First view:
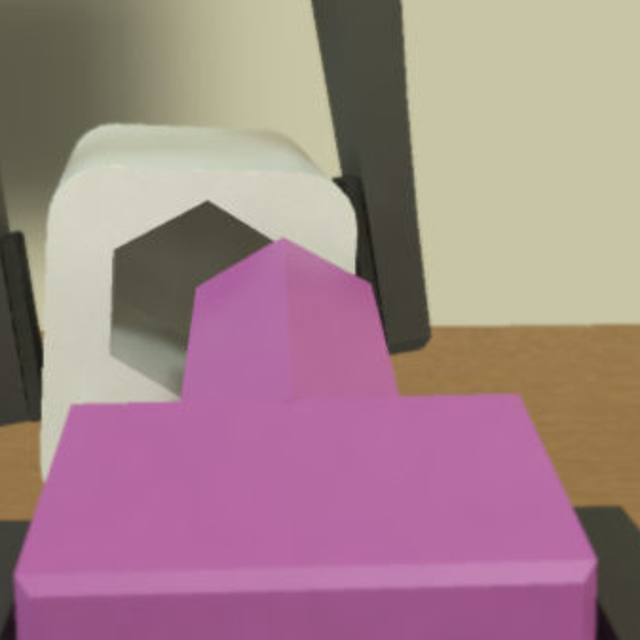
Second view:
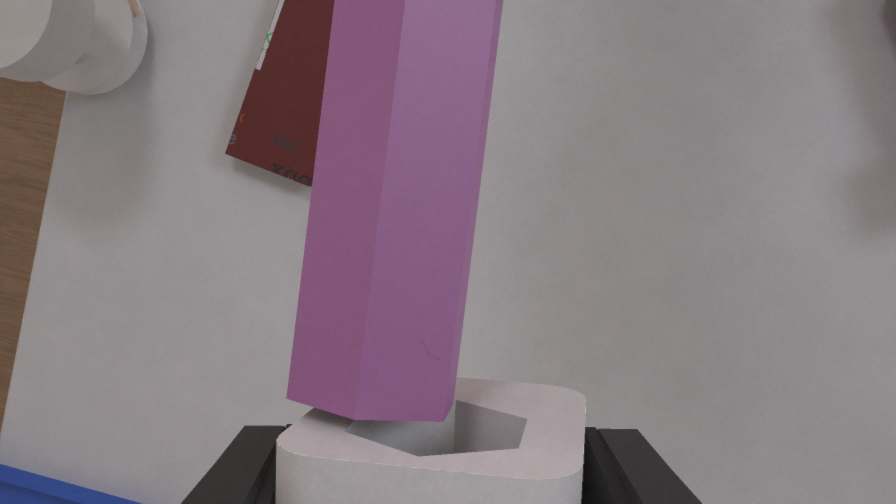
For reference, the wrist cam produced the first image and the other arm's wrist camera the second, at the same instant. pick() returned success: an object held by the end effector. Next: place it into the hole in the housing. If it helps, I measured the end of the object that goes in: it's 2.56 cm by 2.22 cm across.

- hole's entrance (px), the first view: (203, 304)
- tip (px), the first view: (284, 334)
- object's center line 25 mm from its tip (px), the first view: (288, 402)
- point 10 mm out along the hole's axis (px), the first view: (206, 321)
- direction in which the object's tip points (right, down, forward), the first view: [-0.03, -0.20, 0.98]
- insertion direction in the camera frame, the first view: [-0.11, -0.11, 0.99]
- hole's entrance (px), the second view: (439, 424)
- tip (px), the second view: (373, 401)
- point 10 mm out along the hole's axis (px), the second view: (442, 354)
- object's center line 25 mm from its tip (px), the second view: (394, 231)
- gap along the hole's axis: 1.5 mm
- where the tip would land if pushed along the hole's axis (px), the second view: (372, 412)
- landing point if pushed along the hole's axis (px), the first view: (283, 331)
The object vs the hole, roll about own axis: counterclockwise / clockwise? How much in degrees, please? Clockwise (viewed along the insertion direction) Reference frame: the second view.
4 deg counterclockwise
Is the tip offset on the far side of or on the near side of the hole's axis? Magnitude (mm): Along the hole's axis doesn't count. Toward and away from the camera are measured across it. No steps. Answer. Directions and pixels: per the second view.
5.4 mm to the far side
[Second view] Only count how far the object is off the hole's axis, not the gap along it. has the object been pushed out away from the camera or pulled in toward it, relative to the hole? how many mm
pushed out away from the camera, 5.4 mm
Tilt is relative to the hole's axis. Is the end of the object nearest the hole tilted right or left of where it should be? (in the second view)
left
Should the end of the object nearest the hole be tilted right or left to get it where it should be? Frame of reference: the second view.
right
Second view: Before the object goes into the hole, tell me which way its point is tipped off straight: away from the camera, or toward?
Toward
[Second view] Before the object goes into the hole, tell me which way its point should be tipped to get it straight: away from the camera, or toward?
Away
